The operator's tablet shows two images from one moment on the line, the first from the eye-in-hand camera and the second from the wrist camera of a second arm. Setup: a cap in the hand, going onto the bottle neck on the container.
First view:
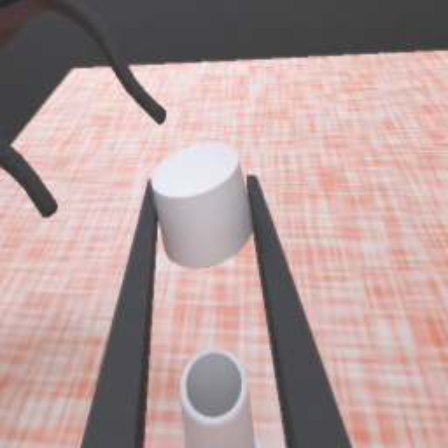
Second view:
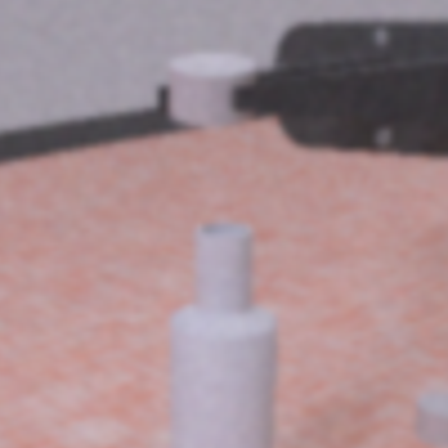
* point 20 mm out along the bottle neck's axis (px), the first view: (201, 279)
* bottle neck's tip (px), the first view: (213, 383)
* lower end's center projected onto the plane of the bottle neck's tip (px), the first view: (226, 378)
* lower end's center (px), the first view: (209, 232)
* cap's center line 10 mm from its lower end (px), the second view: (213, 75)
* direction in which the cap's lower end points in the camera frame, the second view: [0.06, 0.83, 0.55]
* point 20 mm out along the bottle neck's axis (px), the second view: (223, 150)
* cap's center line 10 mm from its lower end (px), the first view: (198, 181)
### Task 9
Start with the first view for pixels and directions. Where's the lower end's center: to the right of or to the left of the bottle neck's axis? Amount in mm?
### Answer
right, 2.7 mm
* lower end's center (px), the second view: (212, 114)
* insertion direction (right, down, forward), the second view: [0.06, 0.91, 0.41]
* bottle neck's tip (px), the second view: (224, 229)
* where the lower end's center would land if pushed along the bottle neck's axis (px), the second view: (214, 228)
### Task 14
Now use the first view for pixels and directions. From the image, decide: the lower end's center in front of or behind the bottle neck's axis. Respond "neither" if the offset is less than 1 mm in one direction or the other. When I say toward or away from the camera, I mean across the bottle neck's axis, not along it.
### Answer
neither
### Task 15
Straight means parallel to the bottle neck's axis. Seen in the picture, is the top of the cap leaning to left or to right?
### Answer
left
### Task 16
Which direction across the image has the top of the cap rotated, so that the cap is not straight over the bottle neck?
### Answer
Left
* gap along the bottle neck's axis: 28.8 mm
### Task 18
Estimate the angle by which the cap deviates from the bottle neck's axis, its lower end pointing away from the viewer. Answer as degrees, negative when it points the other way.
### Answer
-7
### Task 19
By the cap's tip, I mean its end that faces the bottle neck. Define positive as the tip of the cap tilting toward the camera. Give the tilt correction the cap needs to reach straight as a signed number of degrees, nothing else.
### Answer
-7
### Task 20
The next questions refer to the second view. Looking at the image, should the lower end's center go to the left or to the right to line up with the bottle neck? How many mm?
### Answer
right, 2.5 mm
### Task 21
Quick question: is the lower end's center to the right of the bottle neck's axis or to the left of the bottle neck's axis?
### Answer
left
